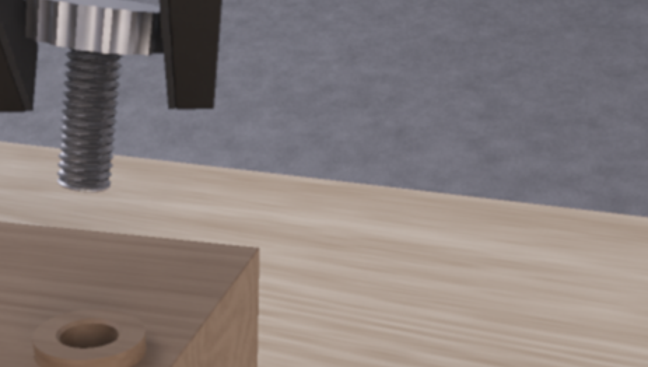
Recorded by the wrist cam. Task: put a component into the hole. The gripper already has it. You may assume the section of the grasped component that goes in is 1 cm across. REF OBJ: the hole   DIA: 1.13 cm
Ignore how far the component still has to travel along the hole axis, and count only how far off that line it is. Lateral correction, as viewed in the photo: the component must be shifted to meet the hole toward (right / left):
Left

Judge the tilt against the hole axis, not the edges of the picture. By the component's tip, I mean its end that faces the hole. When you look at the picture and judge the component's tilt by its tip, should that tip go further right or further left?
The tip should go further right.

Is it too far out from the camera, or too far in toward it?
Too far out from the camera, 6 mm.

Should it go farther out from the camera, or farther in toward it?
Farther in toward the camera, 6 mm.

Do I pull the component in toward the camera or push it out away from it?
Pull it in toward the camera, 6 mm.
